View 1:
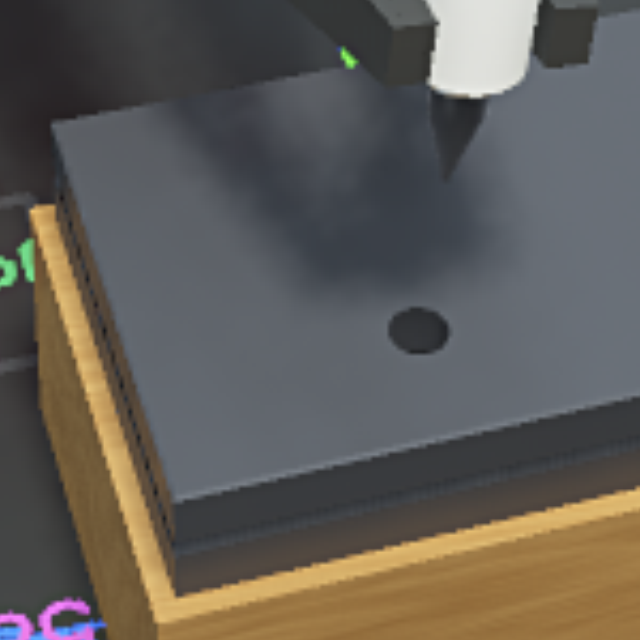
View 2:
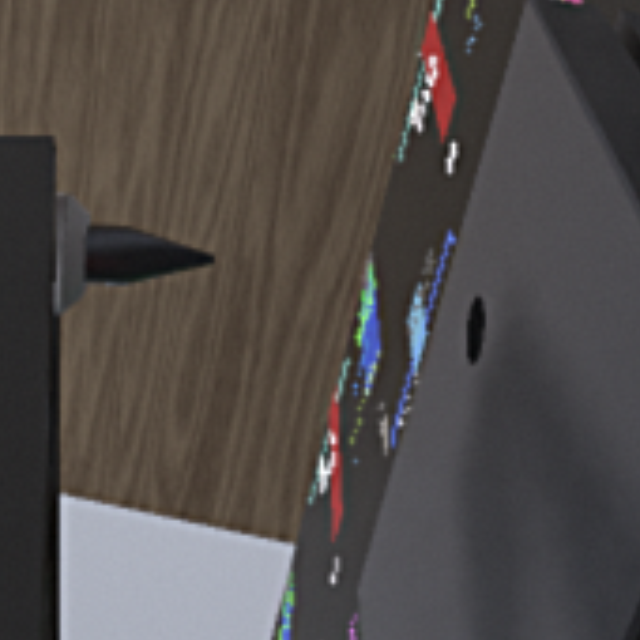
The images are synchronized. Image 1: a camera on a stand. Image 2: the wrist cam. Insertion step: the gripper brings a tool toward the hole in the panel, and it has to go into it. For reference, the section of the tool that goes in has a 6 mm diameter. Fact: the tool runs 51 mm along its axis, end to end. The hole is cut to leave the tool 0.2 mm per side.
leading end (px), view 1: (444,179)
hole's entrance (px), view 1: (418,331)
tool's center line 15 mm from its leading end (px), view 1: (465,56)
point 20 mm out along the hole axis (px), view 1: (428,197)
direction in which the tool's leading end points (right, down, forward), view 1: [-0.11, 0.83, 0.54]
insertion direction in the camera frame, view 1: [-0.03, 0.77, 0.64]
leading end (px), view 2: (214,259)
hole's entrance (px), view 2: (475,329)
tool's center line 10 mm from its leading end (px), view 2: (116,254)
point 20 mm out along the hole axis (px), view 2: (271,289)
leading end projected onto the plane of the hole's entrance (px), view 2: (469,309)
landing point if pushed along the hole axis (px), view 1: (431,354)
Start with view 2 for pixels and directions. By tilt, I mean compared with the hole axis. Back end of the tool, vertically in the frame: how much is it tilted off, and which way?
8°, down
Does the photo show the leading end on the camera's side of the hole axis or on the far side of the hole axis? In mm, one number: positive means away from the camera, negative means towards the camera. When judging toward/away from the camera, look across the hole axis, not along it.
2.8
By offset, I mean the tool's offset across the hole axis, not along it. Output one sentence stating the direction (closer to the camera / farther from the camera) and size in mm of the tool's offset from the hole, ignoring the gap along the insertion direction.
The tool is 2.8 mm farther from the camera.
